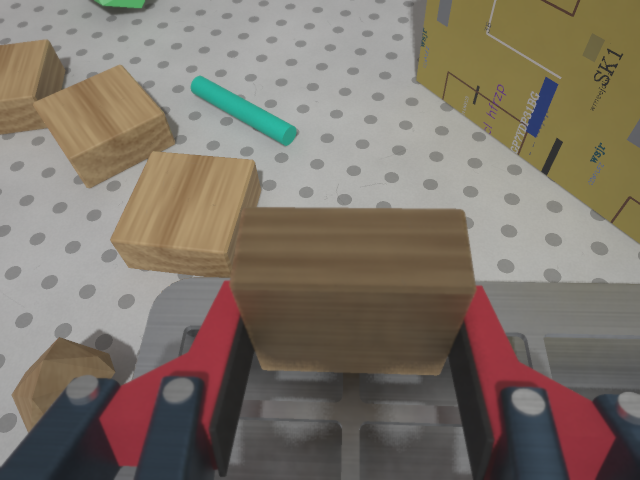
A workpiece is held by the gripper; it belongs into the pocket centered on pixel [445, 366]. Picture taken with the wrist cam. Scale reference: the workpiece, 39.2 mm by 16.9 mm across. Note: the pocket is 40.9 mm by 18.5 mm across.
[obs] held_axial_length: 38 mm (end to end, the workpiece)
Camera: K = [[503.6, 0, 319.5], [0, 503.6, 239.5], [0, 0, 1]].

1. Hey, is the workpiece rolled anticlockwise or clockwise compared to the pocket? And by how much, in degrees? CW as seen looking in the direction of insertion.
0 degrees
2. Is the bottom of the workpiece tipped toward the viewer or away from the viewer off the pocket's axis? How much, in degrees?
0 degrees
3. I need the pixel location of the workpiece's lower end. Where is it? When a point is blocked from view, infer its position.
(350, 337)
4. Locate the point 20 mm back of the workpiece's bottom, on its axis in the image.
(350, 296)
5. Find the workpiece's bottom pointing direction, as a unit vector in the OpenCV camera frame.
[0.04, 0.57, 0.82]
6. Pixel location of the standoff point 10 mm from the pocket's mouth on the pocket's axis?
(452, 350)
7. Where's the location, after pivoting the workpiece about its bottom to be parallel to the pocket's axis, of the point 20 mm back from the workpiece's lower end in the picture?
(350, 296)
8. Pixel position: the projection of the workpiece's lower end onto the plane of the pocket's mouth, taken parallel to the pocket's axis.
(350, 354)
